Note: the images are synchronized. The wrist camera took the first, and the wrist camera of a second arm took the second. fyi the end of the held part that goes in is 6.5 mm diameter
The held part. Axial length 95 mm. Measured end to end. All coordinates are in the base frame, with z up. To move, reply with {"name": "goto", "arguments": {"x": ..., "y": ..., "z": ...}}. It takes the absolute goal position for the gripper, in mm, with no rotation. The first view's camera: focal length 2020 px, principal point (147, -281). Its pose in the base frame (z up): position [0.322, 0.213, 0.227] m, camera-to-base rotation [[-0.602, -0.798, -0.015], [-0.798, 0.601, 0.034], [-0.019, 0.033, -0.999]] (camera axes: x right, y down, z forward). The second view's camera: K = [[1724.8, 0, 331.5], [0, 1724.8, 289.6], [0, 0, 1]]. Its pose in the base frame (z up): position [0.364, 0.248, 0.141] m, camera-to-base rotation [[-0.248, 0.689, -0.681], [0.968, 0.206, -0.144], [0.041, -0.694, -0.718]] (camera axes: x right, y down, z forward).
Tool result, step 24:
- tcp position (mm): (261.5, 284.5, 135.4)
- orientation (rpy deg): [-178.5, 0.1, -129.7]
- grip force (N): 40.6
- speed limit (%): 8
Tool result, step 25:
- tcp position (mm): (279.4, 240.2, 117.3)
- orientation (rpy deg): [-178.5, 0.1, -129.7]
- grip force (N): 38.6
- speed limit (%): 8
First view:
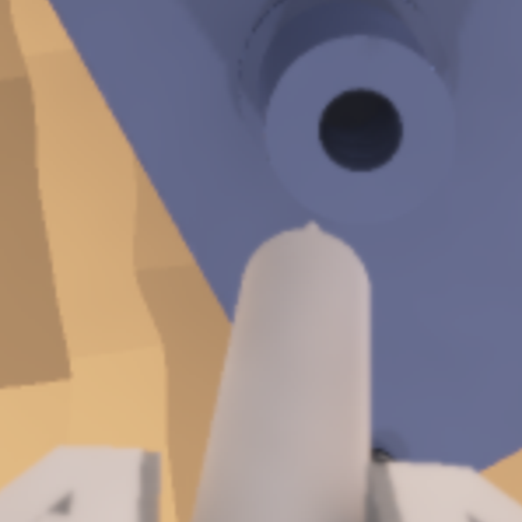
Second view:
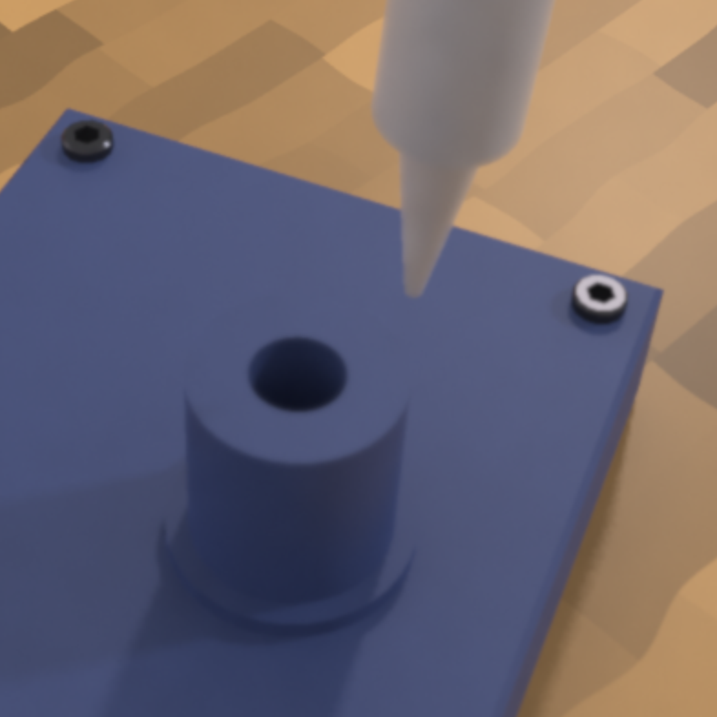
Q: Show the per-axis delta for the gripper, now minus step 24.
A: (17.9, -44.3, -18.1)
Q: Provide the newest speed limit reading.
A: 8%
